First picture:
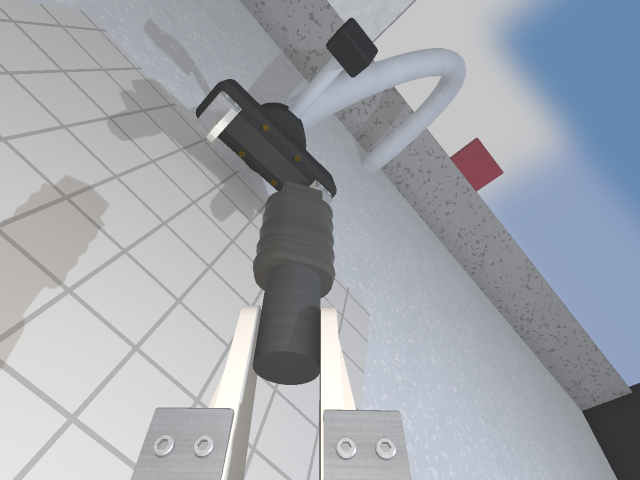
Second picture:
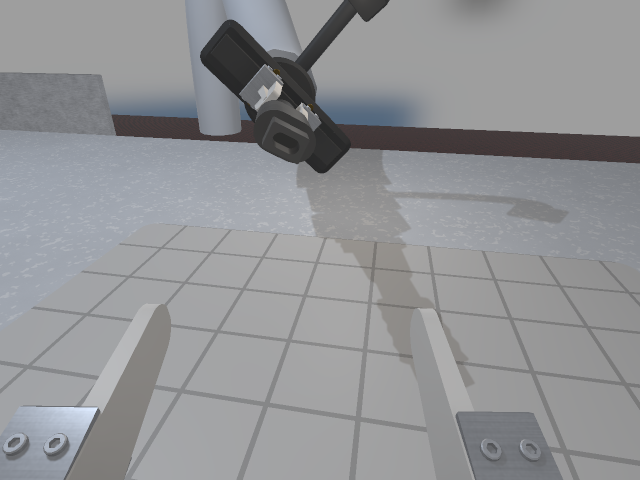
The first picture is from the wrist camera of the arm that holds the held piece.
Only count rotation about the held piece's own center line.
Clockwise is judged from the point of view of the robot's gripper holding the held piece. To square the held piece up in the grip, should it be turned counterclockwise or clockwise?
Counterclockwise
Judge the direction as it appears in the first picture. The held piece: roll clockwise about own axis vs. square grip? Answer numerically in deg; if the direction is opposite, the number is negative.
17
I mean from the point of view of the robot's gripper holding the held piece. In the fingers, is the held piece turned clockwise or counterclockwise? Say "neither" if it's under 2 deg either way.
Clockwise
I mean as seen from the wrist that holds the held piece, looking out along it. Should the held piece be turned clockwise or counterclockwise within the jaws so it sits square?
Counterclockwise
